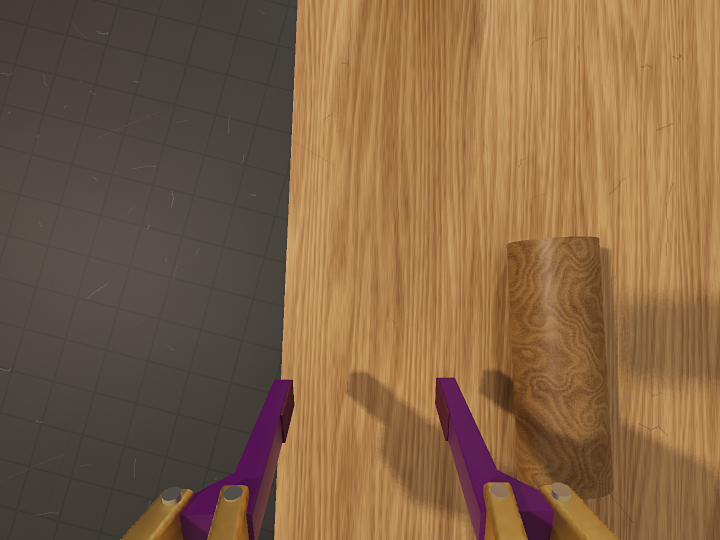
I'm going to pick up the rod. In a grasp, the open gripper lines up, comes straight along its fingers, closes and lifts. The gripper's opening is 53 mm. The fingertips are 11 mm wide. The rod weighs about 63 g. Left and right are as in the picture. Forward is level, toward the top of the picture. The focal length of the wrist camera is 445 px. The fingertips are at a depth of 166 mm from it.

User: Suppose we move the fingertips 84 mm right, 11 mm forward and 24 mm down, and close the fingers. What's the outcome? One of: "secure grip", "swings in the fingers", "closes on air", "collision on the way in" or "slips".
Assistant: secure grip

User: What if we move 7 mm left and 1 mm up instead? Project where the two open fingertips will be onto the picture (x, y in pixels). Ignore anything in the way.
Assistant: (275, 392) and (418, 391)

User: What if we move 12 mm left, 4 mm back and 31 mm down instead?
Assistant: (277, 385) and (397, 383)

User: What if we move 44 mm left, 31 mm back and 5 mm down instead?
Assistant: (181, 471) and (319, 469)

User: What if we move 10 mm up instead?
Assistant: (289, 399) and (440, 397)
